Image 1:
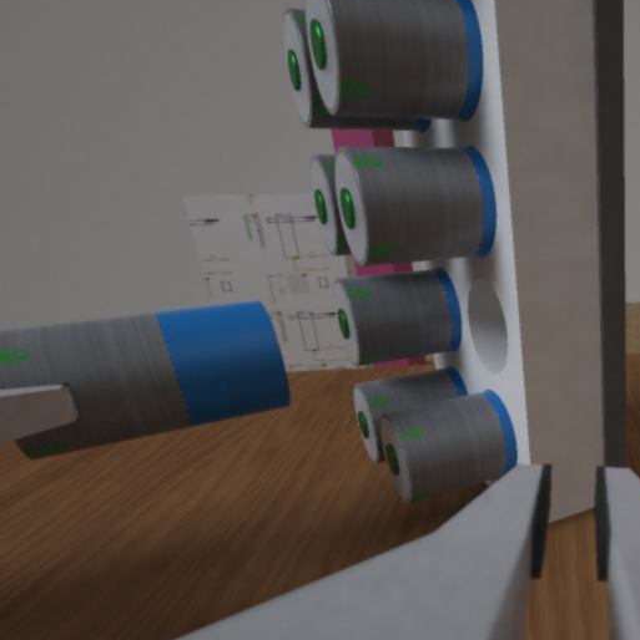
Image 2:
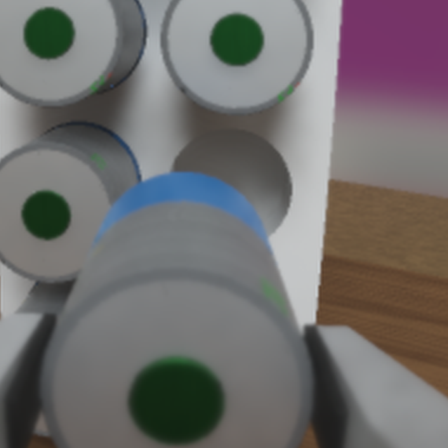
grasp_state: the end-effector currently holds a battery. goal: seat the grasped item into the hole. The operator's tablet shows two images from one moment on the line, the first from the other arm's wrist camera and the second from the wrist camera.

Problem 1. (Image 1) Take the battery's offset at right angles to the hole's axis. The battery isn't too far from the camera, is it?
Yes, it is.

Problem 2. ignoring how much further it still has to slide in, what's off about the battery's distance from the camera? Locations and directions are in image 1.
it's too far

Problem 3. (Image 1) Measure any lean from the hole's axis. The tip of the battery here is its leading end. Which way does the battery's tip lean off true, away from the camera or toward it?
Away

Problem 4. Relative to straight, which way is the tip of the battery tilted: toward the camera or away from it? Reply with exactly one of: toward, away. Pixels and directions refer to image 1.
away
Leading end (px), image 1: (274, 354)
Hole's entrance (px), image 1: (486, 327)
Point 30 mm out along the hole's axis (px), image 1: (402, 340)
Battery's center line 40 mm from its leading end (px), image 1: (112, 381)
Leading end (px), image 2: (182, 257)
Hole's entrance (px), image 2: (229, 190)
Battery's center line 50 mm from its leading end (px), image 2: (178, 362)
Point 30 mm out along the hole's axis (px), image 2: (227, 215)
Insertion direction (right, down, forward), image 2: [0.04, -0.30, 0.95]
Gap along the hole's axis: 67.3 mm
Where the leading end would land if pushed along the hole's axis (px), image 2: (200, 189)
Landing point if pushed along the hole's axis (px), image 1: (478, 324)

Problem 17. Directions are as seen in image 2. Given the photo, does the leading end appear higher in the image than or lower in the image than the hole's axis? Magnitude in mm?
Higher, 0.2 mm
